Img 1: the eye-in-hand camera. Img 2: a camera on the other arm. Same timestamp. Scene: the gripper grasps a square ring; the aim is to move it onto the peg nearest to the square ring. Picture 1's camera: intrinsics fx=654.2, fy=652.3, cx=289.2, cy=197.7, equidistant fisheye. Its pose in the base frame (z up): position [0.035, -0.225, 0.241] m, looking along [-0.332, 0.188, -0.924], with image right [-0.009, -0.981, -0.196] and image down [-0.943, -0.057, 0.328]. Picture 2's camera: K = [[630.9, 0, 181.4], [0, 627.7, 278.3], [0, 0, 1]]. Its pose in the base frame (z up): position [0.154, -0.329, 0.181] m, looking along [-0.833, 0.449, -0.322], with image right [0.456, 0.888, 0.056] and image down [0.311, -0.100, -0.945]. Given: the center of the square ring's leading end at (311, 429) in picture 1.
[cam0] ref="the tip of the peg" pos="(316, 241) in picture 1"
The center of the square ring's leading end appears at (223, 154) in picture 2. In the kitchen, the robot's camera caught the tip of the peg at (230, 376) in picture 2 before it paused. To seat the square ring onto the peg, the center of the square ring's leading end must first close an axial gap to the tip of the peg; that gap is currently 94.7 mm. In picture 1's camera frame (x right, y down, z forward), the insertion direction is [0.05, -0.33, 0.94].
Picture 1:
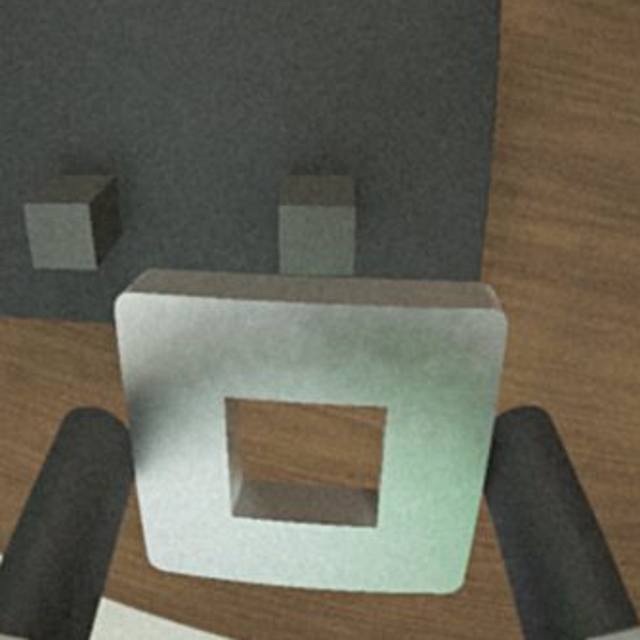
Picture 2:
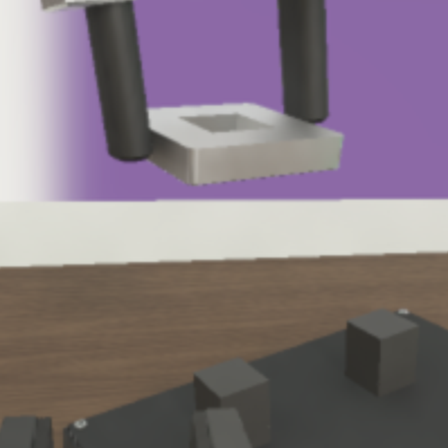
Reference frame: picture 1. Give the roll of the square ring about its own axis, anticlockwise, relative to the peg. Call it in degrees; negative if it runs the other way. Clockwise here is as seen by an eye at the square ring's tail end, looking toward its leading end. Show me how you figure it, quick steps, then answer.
Across its leading end, its midline runs from (152, 415) to (476, 435)
Matched to the peg, that would run from (152, 415) to (476, 435)
So it's rolled about 0°
So: 0

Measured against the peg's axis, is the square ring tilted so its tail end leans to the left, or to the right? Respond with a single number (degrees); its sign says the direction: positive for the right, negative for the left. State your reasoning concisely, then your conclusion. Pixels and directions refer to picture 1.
Leading end at (311, 429)
10 mm back along its center line: (305, 462)
If it were straight, that would be at (309, 467)
The difference has a component of 5.1 px to the left
At about 6.07 px/mm, that's 5.1 / 6.07 = 0.8 mm
Its tail end leans asin(0.8 / 10) = 5° that way, so its leading end points to the right
So: -5
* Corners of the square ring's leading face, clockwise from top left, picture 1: (138, 267), (496, 281), (456, 552), (166, 531)
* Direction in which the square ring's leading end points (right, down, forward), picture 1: [0.13, -0.23, 0.96]
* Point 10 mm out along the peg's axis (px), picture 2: (229, 355)
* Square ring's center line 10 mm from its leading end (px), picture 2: (225, 126)
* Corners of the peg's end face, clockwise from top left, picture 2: (192, 372), (239, 356), (269, 380), (220, 397)
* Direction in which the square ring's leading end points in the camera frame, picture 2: [-0.04, 0.90, 0.44]
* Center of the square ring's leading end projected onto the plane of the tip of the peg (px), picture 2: (235, 380)
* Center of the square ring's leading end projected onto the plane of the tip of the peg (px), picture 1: (316, 229)
